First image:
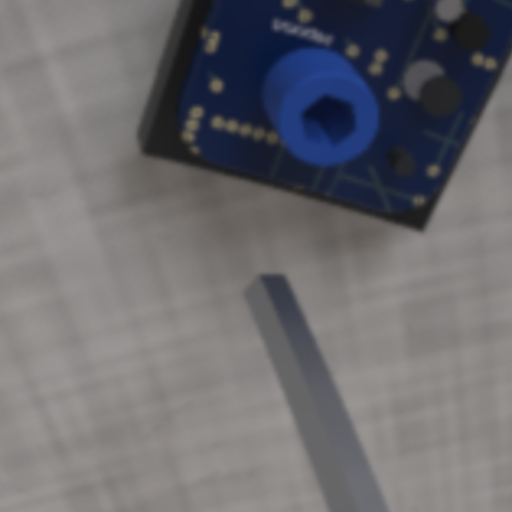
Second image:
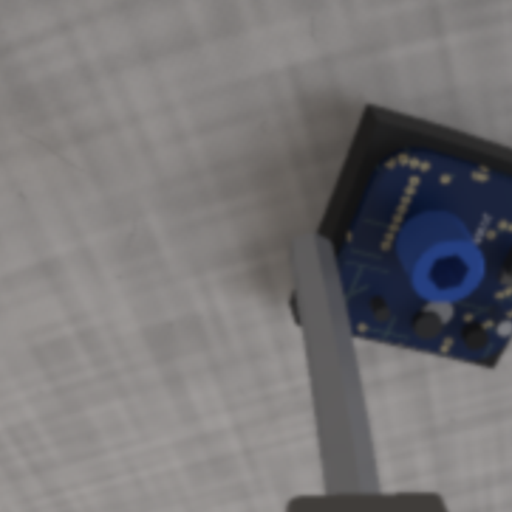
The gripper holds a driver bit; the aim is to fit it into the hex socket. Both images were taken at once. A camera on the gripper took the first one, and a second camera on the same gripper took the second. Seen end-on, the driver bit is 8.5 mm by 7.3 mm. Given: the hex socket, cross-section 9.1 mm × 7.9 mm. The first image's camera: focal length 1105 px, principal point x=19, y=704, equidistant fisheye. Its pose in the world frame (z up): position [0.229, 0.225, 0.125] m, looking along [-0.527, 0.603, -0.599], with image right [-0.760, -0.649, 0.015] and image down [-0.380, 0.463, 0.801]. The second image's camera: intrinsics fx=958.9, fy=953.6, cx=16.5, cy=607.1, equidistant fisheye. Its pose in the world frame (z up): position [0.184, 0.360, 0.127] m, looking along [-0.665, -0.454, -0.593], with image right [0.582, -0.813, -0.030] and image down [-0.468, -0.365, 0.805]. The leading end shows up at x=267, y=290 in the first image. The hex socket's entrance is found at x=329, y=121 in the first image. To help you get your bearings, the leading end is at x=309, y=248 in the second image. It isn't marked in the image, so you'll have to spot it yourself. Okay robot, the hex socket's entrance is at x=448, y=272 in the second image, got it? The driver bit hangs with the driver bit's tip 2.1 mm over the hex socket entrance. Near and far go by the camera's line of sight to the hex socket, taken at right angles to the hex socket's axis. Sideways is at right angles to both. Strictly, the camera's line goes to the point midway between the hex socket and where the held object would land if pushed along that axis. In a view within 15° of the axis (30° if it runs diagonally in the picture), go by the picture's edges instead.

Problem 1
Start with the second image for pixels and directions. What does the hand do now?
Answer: Swing the driver bit's tail end 6° right and 2° to the near side, pivoting on its leading end. Roll it 13° clockwise, as seen from its tail end. Move the driver bit 22.6 mm right and 19.7 mm to the far side. Then slide it straight in.
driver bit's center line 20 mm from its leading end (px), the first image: x=302, y=370
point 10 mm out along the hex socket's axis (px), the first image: x=346, y=149
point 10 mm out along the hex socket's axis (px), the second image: x=463, y=302
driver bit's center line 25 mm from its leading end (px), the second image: x=327, y=338
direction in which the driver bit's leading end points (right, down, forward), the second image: [0.09, -0.85, 0.51]
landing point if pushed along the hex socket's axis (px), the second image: x=307, y=242
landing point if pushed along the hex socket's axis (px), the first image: x=264, y=283
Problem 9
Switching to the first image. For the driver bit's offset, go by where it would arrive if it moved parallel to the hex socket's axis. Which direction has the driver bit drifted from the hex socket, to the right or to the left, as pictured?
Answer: It has drifted to the left.
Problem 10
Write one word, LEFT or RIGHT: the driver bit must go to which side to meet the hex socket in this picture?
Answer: RIGHT
